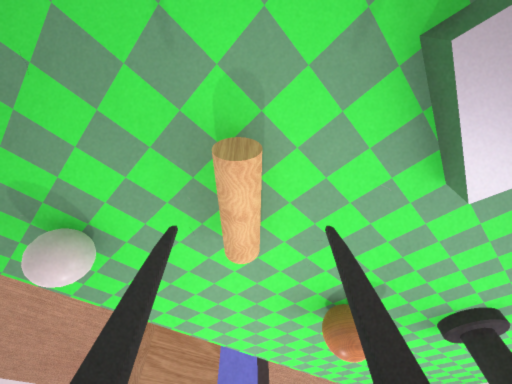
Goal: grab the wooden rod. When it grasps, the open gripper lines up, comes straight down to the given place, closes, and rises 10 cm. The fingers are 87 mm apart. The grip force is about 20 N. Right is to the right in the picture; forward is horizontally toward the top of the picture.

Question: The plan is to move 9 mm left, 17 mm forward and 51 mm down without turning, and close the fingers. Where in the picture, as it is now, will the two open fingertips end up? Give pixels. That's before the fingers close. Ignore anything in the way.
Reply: (179, 158) and (300, 159)

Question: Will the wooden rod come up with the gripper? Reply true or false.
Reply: true

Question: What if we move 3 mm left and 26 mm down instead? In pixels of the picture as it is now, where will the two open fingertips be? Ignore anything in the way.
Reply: (183, 198) and (311, 199)

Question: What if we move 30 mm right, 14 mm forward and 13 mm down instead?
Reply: (229, 194) and (374, 195)
